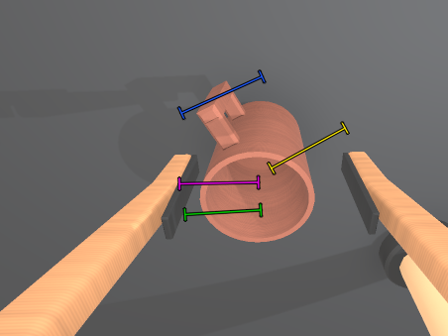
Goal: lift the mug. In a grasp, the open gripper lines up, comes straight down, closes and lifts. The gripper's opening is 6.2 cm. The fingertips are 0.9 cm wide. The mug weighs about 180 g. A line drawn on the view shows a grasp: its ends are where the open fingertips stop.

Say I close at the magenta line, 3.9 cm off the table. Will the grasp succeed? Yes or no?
Yes
